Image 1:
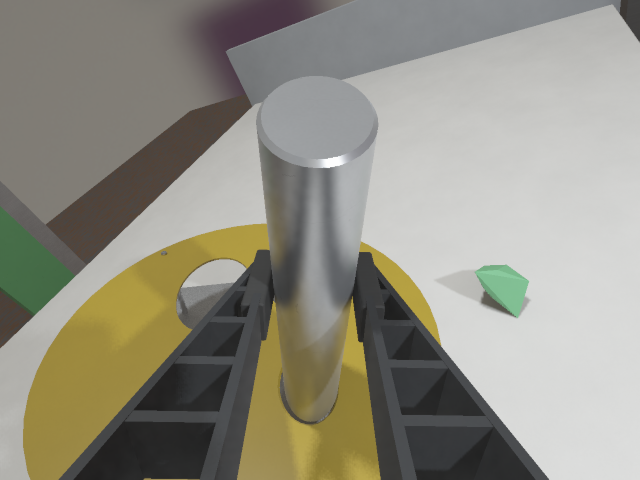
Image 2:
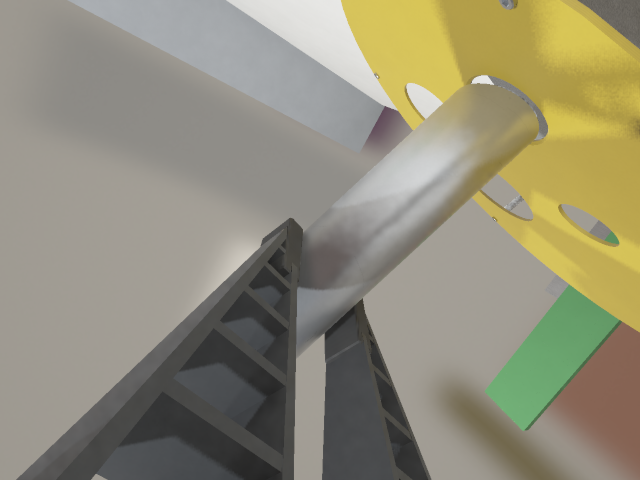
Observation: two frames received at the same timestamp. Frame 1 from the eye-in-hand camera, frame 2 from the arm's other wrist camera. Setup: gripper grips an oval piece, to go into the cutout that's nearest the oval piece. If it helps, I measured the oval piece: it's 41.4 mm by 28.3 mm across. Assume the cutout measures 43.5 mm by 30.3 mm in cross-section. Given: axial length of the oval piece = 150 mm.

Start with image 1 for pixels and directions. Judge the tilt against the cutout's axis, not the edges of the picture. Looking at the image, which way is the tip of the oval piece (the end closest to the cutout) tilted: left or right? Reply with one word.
left

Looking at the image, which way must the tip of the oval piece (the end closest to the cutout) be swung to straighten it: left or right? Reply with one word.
right

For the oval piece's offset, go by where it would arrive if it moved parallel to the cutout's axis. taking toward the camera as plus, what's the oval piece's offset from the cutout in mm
+1 mm

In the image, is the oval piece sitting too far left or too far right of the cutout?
Right

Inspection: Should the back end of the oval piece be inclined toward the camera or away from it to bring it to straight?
The back end should be inclined 11° away from the camera.

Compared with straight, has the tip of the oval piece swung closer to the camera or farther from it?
farther

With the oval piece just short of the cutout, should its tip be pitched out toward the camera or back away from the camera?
Out toward the camera

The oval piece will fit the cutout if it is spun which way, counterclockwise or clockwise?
counterclockwise

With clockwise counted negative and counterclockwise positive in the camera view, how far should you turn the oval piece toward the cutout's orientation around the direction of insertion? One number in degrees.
+7°
